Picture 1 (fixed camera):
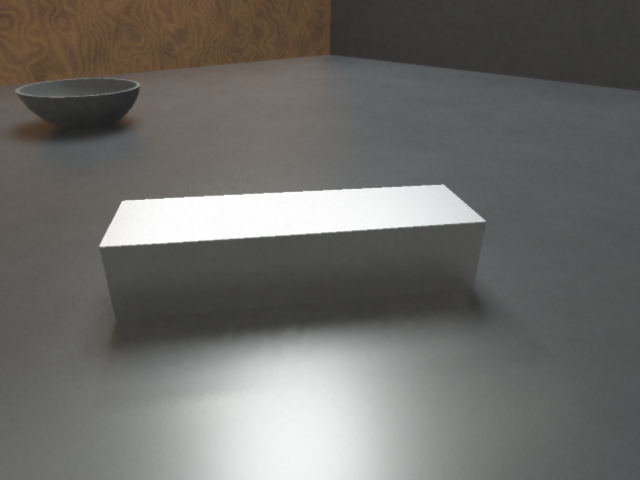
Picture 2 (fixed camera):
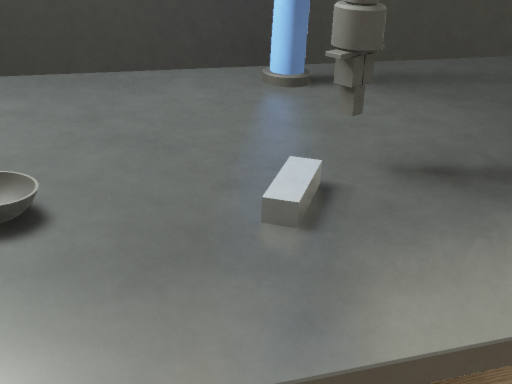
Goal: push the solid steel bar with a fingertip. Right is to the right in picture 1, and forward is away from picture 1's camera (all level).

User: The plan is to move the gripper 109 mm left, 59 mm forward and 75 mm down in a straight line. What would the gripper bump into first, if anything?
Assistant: The solid steel bar
